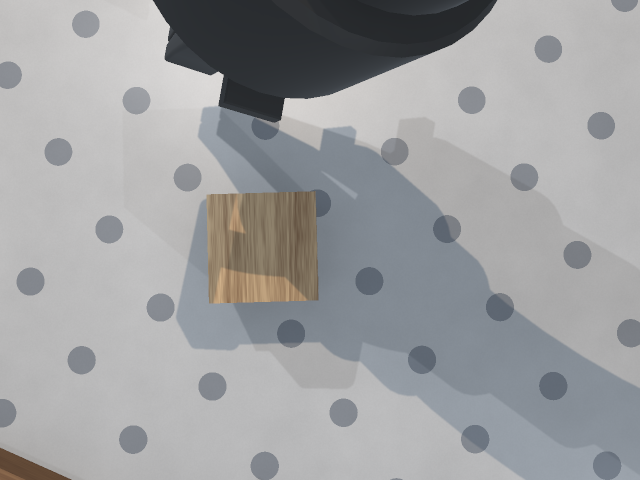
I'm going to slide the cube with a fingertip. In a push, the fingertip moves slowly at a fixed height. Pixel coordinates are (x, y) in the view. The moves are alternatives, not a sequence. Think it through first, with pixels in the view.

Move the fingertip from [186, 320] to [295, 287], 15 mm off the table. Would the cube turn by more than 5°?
Center of mass: [267, 247]
Looking along the push, its line passes 23 mm right of the center of mass.
Pushing on the right turns it counterclockwise.
Answer: Yes.

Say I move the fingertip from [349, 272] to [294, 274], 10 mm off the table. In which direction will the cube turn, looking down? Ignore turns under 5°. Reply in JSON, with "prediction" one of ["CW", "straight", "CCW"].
Center of mass: [267, 247]
Looking along the push, its line passes 14 mm left of the center of mass.
Pushing on the left turns it clockwise.
Answer: {"prediction": "CW"}

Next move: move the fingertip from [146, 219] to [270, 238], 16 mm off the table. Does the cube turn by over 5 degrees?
Center of mass: [267, 247]
Looking along the push, its line passes 5 mm left of the center of mass.
Pushing on the left turns it clockwise.
Answer: Yes

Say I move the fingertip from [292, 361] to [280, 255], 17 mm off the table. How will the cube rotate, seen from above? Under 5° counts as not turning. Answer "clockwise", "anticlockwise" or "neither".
Center of mass: [267, 247]
Looking along the push, its line passes 5 mm right of the center of mass.
Pushing on the right turns it counterclockwise.
Answer: anticlockwise

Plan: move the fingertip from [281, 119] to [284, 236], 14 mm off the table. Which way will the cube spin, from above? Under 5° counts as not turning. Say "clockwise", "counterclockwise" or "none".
Center of mass: [267, 247]
Looking along the push, its line passes 8 mm left of the center of mass.
Pushing on the left turns it clockwise.
Answer: clockwise
